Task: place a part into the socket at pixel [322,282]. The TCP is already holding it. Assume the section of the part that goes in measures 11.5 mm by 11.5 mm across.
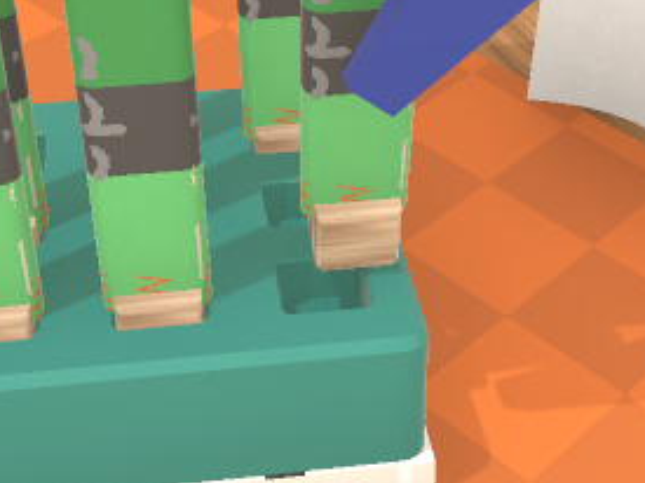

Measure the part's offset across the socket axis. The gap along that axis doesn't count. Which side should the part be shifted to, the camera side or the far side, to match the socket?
The camera side, 7 mm.
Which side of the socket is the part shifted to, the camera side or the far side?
The far side, 7 mm.
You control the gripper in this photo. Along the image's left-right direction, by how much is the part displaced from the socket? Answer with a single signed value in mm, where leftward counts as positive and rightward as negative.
-4 mm
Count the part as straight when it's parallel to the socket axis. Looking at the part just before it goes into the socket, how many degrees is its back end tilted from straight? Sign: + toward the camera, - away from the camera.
+11°
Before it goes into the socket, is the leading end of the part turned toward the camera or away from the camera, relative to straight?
away
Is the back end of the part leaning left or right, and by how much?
Right, 2°
